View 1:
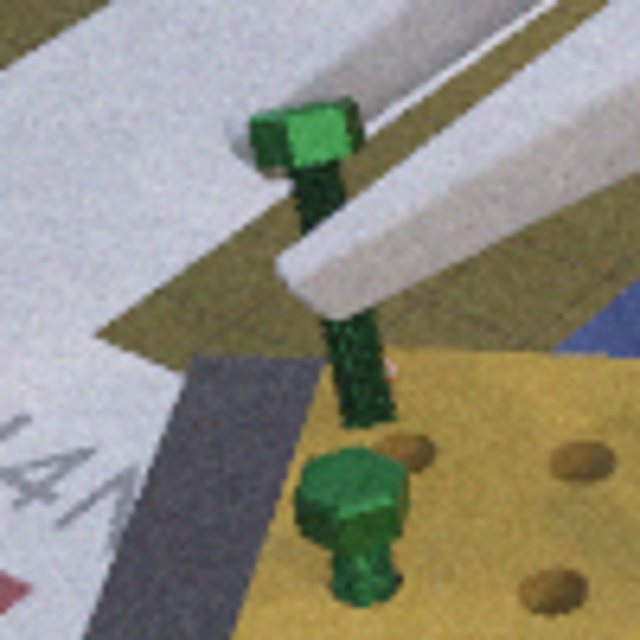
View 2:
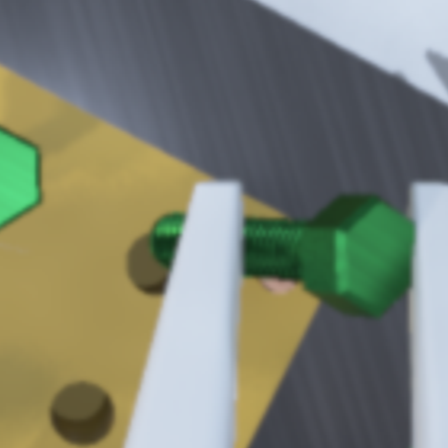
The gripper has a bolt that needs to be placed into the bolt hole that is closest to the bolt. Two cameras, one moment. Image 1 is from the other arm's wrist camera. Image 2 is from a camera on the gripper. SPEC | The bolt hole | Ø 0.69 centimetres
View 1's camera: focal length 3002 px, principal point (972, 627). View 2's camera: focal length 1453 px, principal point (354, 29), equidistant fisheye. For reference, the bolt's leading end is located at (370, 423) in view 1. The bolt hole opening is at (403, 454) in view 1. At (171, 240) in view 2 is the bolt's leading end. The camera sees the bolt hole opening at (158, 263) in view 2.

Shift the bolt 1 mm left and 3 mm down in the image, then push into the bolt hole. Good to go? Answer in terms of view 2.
No. Swing the bolt's rear end 29 degrees left, pivoting on its leading end. Then make that move, and guide it straight in.
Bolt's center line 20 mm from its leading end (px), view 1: (325, 220)
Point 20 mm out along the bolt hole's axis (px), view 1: (380, 287)
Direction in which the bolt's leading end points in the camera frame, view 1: [0.16, 0.95, 0.25]
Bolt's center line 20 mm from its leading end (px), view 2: (298, 251)
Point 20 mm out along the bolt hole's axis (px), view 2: (179, 273)
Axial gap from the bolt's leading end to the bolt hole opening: 4 mm
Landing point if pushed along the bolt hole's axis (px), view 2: (167, 239)
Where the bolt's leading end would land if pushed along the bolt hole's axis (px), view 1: (375, 454)

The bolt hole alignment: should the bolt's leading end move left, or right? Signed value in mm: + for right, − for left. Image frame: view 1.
3

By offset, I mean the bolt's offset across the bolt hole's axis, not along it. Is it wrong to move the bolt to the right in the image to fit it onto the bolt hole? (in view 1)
No
